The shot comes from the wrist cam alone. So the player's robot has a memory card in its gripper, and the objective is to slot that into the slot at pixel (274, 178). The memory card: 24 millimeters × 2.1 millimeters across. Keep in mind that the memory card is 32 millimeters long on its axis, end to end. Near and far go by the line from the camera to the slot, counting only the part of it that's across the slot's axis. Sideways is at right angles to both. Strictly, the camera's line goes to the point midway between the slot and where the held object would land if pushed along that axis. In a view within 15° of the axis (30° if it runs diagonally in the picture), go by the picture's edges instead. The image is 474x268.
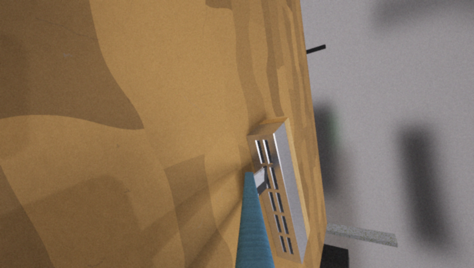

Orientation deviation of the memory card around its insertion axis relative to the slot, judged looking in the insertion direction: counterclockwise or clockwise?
clockwise
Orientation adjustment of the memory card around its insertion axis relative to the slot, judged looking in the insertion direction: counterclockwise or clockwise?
counterclockwise
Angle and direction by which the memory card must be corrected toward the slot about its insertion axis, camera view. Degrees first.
10° counterclockwise
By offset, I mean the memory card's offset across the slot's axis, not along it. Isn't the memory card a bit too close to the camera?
Yes
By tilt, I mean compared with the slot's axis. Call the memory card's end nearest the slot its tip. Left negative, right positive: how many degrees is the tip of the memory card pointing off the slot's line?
8°
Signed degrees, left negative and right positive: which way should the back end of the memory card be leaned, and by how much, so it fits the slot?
+8°
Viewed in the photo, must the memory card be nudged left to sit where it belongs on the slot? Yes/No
No
